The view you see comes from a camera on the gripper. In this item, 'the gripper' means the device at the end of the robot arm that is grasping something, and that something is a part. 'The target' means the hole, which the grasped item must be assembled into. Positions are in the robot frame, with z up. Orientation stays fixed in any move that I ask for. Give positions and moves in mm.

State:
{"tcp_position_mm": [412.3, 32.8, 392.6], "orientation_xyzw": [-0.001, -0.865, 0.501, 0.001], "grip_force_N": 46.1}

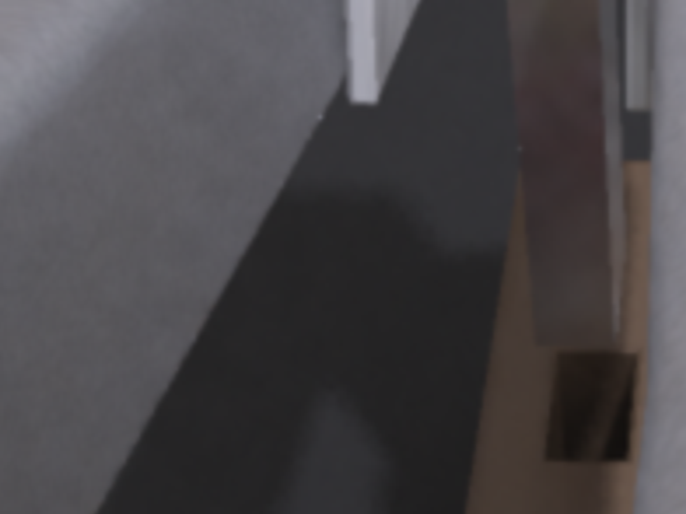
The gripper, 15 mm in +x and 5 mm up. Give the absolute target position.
[427.3, 32.8, 397.6]
